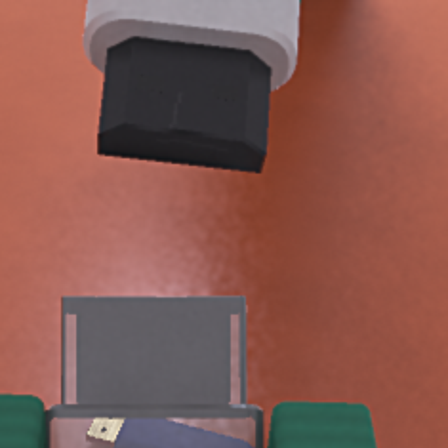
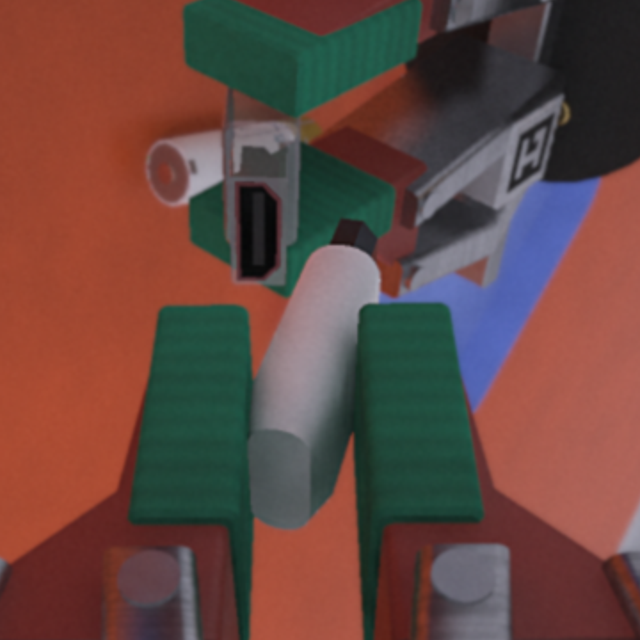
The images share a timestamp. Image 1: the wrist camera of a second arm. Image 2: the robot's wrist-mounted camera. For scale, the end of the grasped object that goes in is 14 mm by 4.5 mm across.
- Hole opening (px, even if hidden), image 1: x=153, y=305
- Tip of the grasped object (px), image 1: x=181, y=149
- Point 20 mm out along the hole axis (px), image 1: x=152, y=96
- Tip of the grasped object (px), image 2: x=357, y=270
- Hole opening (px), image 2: x=258, y=233
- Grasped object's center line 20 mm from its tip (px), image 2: x=320, y=371
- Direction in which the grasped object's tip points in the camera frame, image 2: [0.25, -0.64, 0.73]
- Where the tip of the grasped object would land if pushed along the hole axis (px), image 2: x=354, y=222
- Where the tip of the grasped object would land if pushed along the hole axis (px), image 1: x=182, y=268
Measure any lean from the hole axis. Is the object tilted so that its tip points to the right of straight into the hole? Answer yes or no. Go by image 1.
no
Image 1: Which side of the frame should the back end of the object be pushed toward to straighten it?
Left
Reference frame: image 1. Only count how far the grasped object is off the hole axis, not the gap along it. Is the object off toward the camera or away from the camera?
toward the camera
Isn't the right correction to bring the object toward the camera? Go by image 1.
No
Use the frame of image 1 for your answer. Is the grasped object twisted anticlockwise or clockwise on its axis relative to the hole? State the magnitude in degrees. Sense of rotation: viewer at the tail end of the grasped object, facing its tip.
Anticlockwise, 2°
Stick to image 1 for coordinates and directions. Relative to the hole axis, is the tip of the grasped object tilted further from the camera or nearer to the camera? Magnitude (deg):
Nearer, 14°
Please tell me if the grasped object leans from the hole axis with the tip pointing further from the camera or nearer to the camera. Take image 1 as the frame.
Nearer
